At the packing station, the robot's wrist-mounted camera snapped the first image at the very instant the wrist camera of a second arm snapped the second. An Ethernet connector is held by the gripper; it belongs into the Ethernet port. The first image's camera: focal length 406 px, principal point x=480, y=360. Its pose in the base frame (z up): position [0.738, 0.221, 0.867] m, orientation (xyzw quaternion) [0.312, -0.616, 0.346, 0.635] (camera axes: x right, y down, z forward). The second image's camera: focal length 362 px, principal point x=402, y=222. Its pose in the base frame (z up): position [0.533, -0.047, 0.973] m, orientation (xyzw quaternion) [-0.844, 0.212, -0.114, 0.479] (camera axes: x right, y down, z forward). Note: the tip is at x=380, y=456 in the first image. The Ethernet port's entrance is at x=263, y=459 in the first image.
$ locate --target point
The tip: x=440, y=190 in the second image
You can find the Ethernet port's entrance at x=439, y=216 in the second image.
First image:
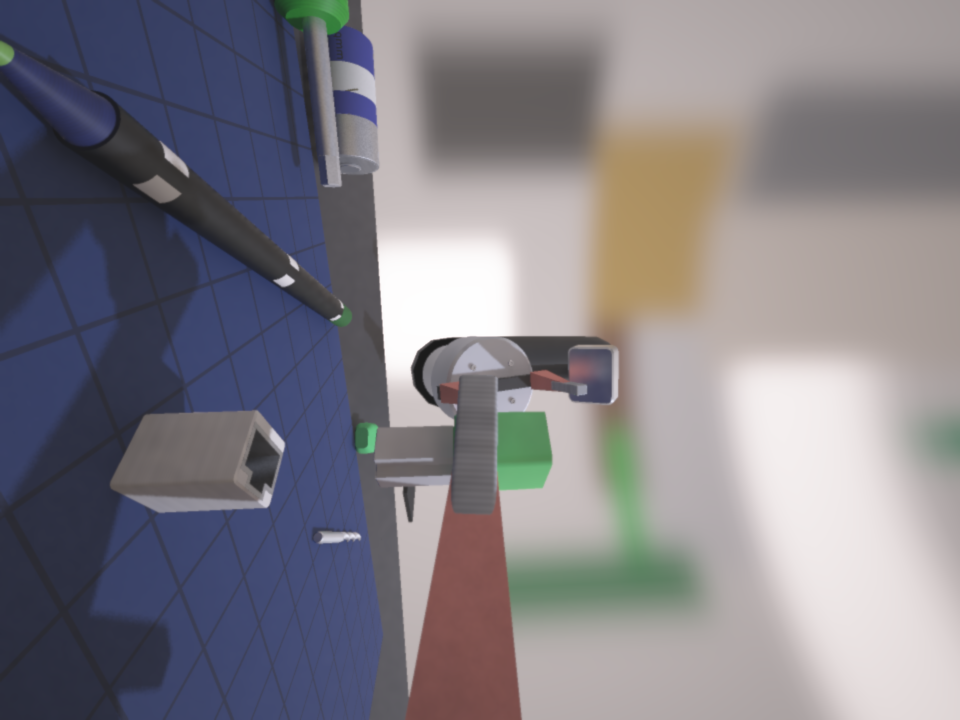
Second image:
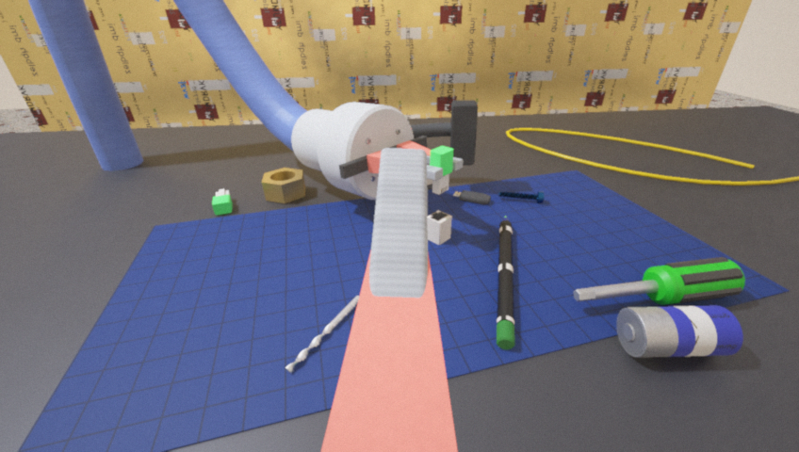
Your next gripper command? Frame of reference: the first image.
It's lined up and straight, so push it straight in.

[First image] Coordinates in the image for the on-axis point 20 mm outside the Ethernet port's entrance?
x=366, y=455

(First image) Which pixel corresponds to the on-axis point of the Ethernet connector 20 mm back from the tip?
x=479, y=452

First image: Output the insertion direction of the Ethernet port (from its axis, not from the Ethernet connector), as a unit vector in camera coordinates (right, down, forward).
[-1.00, 0.03, -0.05]

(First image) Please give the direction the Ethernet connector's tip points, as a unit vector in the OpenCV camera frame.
[-1.00, 0.02, -0.05]

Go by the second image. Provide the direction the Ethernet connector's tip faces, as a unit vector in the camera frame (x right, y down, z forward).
[0.02, 0.86, 0.51]

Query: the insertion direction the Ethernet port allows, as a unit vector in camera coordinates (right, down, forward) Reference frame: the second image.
[0.01, 0.86, 0.51]

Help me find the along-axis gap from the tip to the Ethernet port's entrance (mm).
22.7

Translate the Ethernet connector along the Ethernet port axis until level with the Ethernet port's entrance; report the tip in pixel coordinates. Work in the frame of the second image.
x=439, y=216

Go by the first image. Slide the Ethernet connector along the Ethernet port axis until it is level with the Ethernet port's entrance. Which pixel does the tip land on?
x=264, y=460
